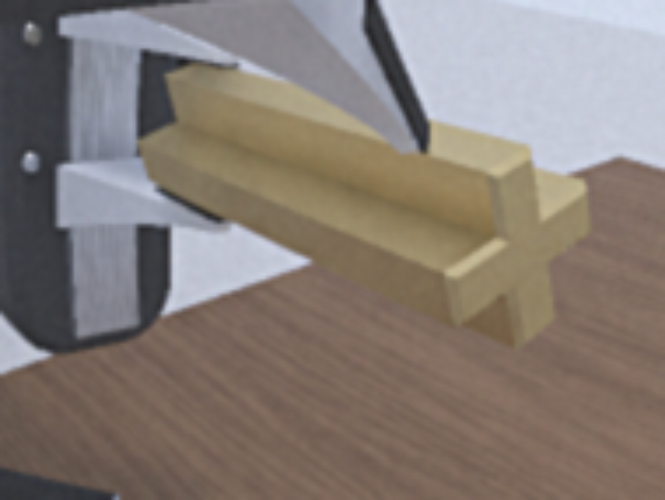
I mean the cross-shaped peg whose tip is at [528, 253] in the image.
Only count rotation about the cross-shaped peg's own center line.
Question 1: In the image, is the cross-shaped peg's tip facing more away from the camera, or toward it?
Toward
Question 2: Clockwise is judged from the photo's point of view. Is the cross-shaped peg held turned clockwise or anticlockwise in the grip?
Anticlockwise
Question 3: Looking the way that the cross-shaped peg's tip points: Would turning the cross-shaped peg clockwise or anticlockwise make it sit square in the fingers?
Anticlockwise
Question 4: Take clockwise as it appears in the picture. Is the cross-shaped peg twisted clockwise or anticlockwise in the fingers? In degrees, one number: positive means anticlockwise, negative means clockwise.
19
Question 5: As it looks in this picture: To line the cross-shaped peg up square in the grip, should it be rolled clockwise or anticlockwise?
Clockwise
